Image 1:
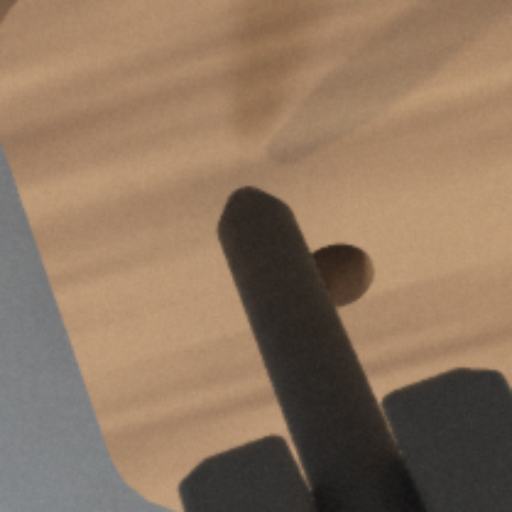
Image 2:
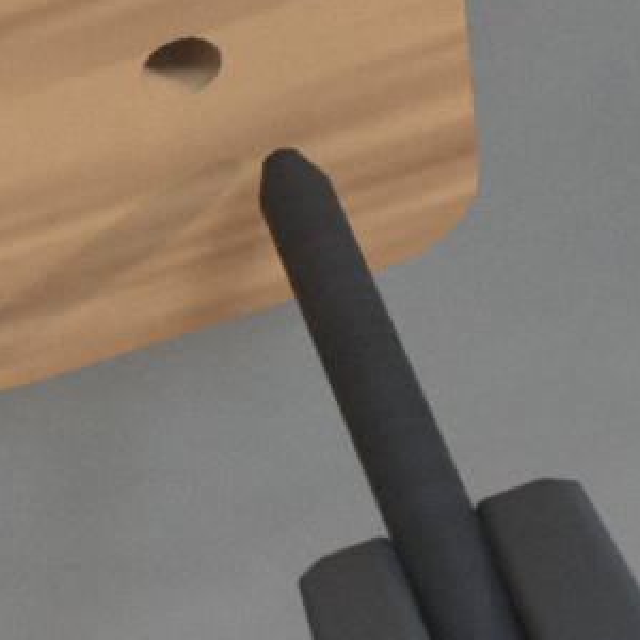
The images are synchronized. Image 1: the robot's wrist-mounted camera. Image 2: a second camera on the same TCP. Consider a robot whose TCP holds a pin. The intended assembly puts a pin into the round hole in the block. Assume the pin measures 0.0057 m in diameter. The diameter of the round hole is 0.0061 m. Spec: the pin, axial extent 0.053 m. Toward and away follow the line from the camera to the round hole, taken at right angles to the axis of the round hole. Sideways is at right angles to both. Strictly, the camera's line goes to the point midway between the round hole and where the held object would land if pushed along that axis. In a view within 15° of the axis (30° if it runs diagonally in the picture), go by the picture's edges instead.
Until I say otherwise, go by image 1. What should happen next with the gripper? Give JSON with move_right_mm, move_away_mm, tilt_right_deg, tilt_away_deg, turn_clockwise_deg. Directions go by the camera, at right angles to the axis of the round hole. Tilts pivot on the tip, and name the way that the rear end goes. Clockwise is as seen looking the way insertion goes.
{"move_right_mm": 3.9, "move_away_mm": 11.3, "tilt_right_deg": 0, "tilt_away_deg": 2, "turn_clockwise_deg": 0}
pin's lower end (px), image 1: (246, 203)
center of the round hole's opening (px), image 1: (334, 276)
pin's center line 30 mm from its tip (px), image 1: (352, 465)
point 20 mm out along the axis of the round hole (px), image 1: (413, 447)
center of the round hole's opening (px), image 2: (181, 69)
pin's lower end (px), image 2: (281, 161)
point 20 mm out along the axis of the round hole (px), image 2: (259, 277)
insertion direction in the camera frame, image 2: [-0.17, -0.74, 0.65]
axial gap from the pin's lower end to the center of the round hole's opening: 2.5 mm
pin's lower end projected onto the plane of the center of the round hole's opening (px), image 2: (271, 137)
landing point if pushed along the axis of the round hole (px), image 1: (239, 185)

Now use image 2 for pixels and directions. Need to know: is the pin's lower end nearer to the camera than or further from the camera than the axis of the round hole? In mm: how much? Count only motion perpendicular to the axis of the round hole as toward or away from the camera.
further, 11.1 mm

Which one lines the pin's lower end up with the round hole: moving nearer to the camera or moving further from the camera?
nearer
